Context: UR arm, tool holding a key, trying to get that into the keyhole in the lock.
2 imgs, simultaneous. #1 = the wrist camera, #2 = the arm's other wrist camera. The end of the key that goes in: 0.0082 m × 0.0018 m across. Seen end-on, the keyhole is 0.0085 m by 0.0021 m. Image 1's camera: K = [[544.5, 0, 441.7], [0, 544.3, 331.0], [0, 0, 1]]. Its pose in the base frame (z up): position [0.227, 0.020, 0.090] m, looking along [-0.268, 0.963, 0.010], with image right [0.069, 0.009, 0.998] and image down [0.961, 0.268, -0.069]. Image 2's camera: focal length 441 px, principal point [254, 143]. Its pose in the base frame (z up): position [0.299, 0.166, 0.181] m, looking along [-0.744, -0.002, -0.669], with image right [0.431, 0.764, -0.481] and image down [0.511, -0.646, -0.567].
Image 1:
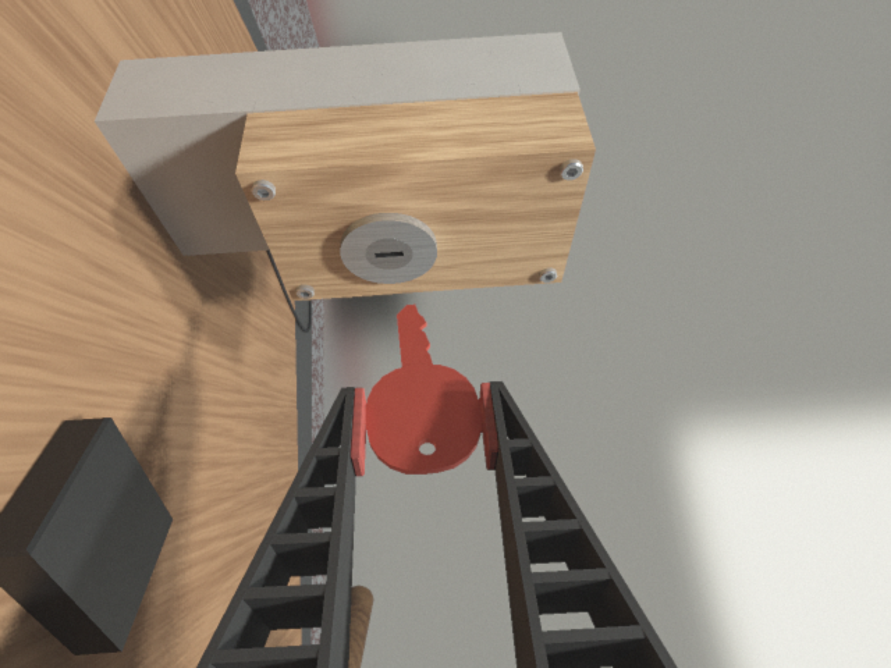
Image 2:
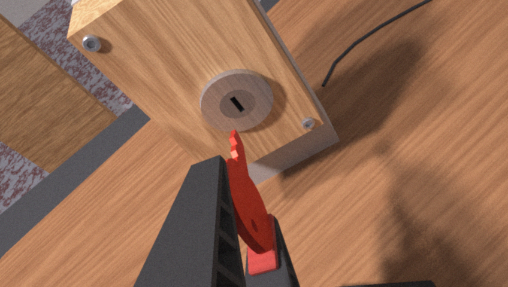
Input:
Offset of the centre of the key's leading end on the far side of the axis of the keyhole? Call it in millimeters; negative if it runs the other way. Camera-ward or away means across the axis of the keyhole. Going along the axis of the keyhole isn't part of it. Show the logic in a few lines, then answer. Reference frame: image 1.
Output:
Image 1: tip at [410, 306], keyhole at [389, 254]
Image 2: tip at [234, 132], keyhole at [237, 104]
Let g be the gap along the axis, d the offset away from image 1's camera, and s the offset to the right in image 1
s ≈ 5.8 mm
In image 1 it looks 14.3 mm out along the axis: 0.76 g + 0.65 d - 0.01 s = 14.3
In image 2 it looks -3.6 mm across the axis (right is positive): 0.97 d - 0.25 s = -3.6
Solving: g = 20.8 mm, d = -2.2 mm
Final answer: -2.2
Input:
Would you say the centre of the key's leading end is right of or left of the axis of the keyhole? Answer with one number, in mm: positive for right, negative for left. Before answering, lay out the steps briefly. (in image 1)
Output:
Tip at [410, 306], keyhole at [389, 254]
Gap along the axis ≈ 20.8 mm
Pushed straight in, it lands at [408, 249]
Its miss has a component of 19.5 px right
Scale that way ≈ 3.37 px/mm
Offset = 19.5 / 3.37 = 5.8 mm
Final answer: 5.8
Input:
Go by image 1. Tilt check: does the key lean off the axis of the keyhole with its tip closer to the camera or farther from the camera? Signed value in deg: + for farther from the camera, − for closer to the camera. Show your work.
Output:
Tip at [410, 306]
30 mm back along its center line: [422, 403]
If it were straight, that would be at [415, 406]
The difference has a component of 2.1 px closer to the camera
At about 1.7 px/mm, that's 2.1 / 1.7 = 1.2 mm
Its back end leans asin(1.2 / 30) = 2° that way, so its tip points farther from the camera
Final answer: 2
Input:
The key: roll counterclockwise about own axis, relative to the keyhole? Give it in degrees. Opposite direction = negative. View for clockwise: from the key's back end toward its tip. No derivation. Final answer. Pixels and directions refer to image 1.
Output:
-3
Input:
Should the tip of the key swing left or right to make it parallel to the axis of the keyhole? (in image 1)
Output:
Right
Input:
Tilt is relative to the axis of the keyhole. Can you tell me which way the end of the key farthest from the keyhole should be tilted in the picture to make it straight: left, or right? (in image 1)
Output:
Left
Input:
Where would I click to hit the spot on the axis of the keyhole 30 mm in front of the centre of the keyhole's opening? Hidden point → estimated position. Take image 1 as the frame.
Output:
[390, 340]
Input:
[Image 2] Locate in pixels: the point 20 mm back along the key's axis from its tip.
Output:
[241, 172]
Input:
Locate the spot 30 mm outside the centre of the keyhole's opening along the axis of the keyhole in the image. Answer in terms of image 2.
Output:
[252, 157]
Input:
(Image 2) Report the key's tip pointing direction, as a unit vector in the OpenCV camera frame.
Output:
[-0.14, -0.65, 0.74]
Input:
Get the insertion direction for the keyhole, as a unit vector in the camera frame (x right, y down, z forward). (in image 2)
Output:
[-0.20, -0.67, 0.71]
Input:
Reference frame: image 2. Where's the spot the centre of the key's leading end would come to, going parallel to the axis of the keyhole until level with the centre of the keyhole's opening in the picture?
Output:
[225, 97]
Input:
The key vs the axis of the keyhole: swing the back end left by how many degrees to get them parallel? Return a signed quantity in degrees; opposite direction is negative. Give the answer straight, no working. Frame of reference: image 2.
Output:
-3
